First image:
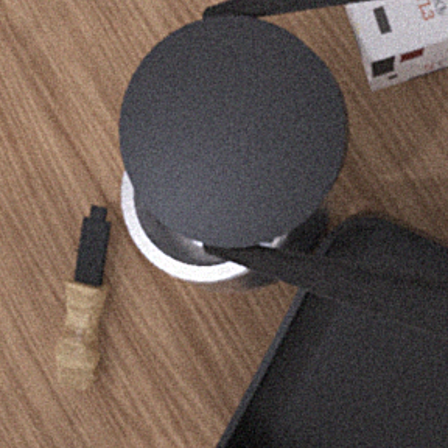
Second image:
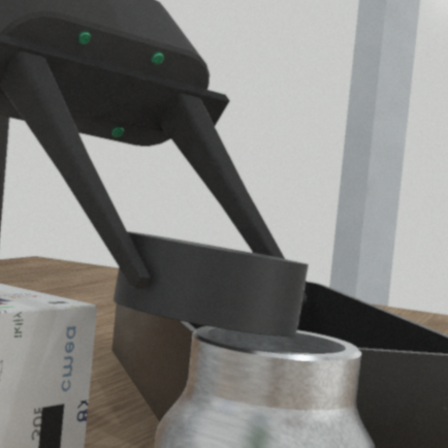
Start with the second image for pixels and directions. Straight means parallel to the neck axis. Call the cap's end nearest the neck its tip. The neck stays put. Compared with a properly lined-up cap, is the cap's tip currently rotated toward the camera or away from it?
The tip is rotated 4° toward the camera.
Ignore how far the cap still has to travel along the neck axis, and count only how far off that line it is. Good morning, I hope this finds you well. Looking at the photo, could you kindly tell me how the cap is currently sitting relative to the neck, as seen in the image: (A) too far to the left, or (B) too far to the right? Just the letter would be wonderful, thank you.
A
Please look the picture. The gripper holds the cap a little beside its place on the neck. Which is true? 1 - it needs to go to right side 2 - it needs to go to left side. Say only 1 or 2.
1
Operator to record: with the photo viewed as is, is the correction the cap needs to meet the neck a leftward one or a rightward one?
Rightward
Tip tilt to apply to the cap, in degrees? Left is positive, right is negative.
-4°
